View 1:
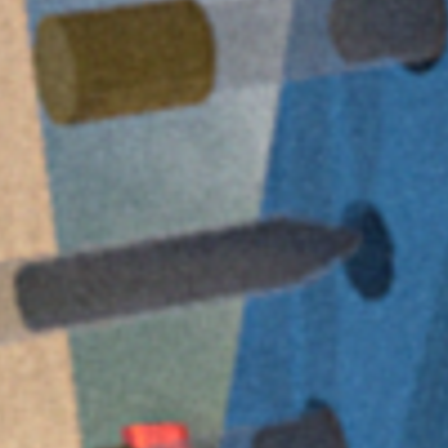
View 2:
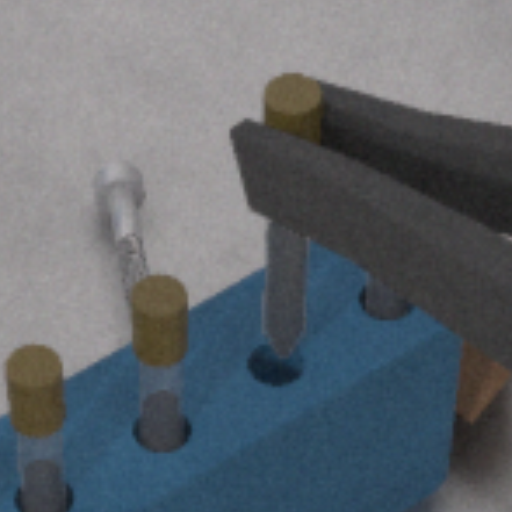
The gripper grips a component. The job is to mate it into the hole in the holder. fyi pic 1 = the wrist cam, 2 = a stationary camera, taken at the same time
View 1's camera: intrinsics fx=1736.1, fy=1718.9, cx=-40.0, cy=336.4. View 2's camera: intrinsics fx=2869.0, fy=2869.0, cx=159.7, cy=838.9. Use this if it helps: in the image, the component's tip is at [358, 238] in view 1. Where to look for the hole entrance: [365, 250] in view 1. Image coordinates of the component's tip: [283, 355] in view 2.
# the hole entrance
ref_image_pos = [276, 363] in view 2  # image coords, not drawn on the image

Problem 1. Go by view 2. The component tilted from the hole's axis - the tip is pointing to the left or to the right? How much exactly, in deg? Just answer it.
0 deg
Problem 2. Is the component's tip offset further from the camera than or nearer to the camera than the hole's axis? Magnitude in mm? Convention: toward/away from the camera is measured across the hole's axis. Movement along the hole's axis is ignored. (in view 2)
further, 1 mm
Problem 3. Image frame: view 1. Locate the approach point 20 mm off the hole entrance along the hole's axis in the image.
[194, 283]
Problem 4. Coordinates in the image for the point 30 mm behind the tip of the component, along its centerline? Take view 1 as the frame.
[94, 286]
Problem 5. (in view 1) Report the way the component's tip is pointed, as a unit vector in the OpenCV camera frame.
[0.94, -0.18, 0.29]
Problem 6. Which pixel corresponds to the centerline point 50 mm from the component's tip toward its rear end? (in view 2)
[290, 166]
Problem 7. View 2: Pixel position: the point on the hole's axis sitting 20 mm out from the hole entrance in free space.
[278, 292]
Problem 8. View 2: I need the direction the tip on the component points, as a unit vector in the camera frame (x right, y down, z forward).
[0.01, 0.53, 0.85]
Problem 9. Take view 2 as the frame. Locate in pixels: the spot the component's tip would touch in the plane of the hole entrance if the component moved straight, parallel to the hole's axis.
[283, 359]
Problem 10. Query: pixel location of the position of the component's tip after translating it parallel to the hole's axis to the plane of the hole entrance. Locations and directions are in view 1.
[367, 236]
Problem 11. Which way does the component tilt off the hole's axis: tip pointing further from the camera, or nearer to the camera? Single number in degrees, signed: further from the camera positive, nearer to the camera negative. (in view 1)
0
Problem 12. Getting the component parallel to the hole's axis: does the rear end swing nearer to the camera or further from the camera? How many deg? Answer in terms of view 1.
0 deg
